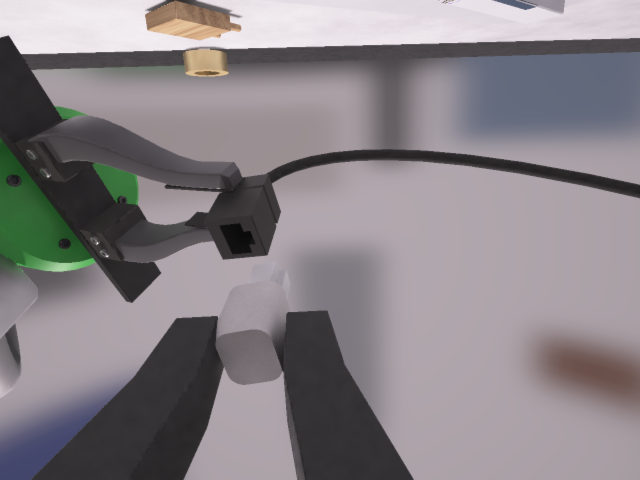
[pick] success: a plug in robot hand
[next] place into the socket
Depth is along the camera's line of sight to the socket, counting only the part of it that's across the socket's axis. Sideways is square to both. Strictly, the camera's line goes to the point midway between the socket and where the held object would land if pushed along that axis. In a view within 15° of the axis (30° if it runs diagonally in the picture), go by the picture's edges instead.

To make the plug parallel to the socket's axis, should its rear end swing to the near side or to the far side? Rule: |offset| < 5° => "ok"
Far side
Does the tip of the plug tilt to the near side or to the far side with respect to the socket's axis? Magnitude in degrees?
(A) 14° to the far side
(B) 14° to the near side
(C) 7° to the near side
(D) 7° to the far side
A
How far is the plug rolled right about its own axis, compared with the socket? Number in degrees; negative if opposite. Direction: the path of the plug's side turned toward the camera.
-1
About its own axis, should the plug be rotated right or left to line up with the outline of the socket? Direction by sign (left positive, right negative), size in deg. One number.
-1
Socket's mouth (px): (236, 239)
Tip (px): (270, 279)
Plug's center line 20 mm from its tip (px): (259, 321)
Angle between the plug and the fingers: 6°
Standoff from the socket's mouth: 11 mm
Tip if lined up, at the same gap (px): (225, 264)
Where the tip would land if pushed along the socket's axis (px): (277, 253)
